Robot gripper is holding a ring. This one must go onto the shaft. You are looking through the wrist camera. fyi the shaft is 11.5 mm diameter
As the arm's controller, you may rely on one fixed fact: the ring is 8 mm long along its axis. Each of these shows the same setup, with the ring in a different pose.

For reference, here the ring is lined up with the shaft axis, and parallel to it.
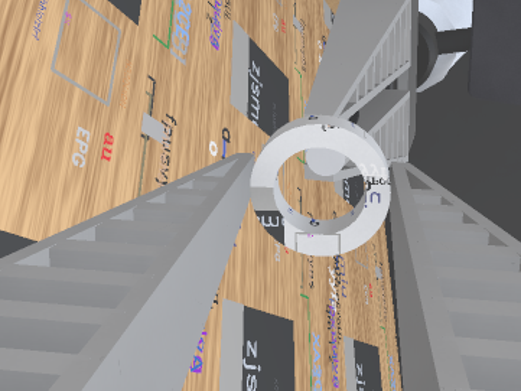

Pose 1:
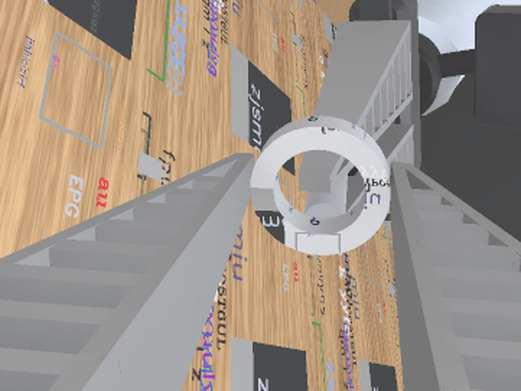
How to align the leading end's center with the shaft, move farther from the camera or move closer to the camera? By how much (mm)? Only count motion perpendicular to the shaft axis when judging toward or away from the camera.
Farther, 13.3 mm

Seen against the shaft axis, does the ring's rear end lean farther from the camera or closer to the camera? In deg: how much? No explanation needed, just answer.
Farther, 3 deg

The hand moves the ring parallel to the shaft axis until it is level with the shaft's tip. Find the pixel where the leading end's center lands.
[322, 176]

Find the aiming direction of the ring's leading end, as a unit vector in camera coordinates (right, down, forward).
[0.10, -0.26, 0.96]

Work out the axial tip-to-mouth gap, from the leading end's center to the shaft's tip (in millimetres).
1.3 mm
